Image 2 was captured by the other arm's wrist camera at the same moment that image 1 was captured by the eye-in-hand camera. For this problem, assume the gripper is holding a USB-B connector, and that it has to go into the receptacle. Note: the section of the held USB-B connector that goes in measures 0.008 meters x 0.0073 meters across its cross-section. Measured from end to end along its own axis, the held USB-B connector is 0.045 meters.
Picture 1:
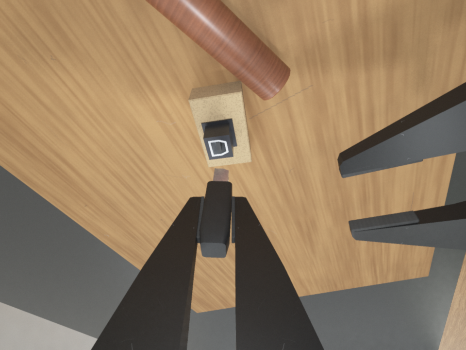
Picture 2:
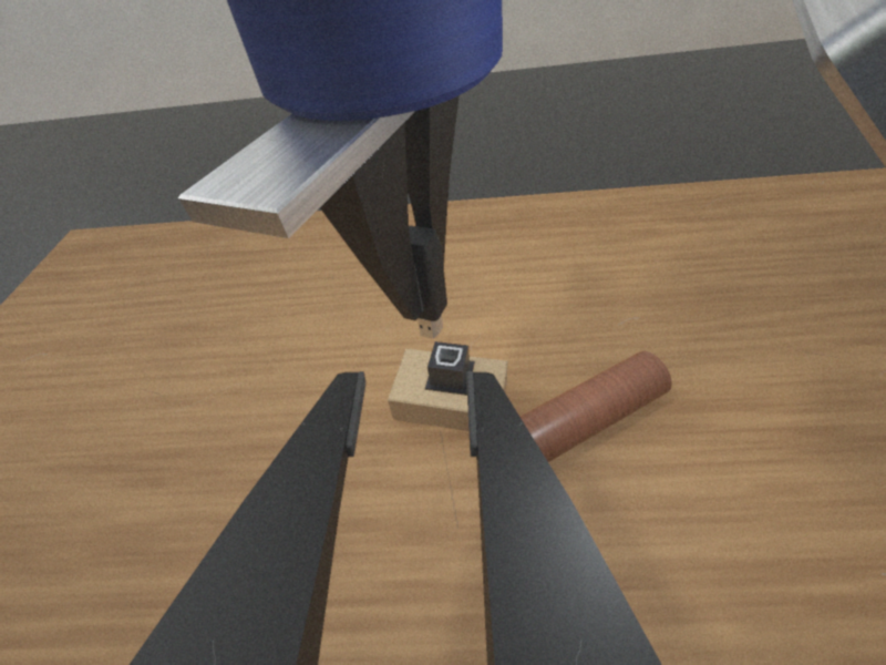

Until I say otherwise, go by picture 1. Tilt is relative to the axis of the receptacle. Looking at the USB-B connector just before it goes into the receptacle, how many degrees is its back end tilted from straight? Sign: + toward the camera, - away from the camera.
-2°

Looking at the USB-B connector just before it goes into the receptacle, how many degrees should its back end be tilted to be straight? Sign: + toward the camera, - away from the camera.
+2°

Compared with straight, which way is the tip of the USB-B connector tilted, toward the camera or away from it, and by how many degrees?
Toward the camera, 2°

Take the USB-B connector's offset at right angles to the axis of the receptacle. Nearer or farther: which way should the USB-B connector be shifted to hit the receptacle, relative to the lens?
Nearer

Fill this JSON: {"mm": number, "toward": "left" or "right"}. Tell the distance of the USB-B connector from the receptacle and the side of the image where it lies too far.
{"mm": 2.7, "toward": "right"}

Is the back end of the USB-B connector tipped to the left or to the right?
left

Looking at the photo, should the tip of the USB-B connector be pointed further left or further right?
It should be pointed further left.

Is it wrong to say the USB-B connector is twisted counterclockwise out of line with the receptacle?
Yes

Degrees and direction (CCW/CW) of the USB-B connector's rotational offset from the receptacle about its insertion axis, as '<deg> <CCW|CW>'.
9 CW
